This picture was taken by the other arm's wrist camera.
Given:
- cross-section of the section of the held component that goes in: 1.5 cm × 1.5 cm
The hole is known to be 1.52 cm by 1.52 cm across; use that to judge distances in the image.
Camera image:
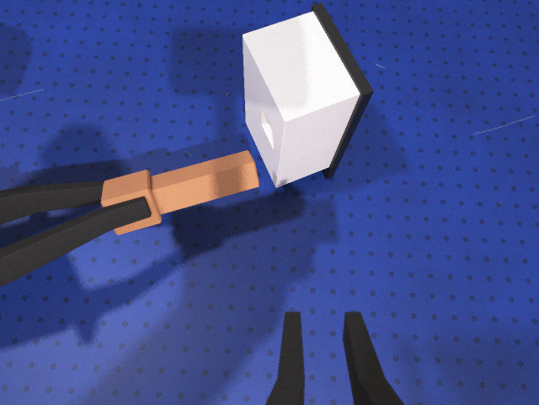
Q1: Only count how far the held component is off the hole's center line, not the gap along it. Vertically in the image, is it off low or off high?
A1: Low
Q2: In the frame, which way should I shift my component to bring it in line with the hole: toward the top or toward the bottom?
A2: top
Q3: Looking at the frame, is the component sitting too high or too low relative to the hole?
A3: Too low
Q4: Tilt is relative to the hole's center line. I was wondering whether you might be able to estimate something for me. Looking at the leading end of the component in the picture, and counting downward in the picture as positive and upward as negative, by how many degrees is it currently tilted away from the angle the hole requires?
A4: +5°
